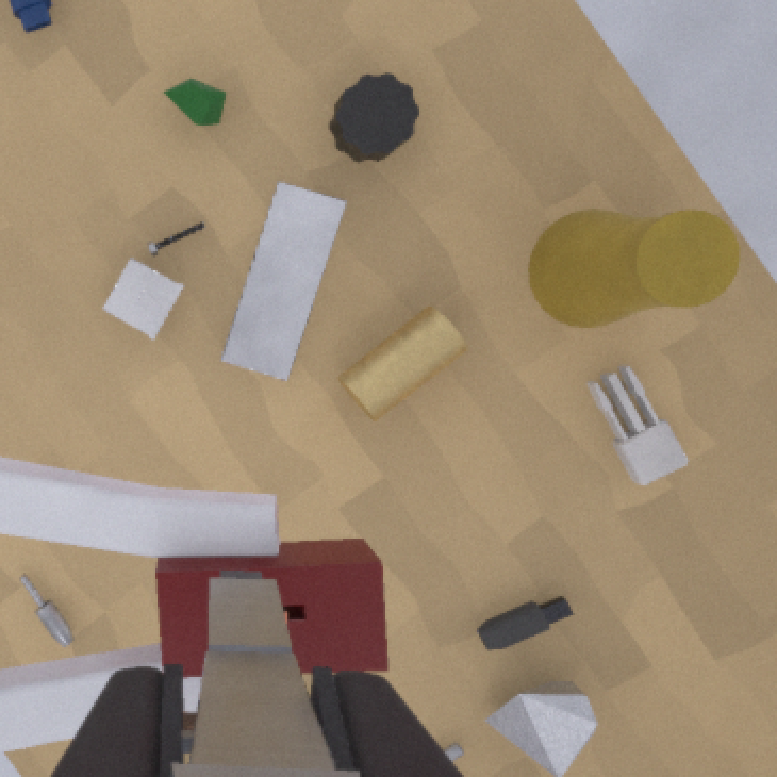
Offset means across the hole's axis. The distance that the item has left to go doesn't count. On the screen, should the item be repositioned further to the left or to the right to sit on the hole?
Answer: It should be repositioned further to the right.

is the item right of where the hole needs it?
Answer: no

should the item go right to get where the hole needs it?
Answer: yes

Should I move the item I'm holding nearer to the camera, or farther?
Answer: I should move it farther.

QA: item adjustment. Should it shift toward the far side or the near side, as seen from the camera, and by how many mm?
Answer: Far side, 8.7 mm
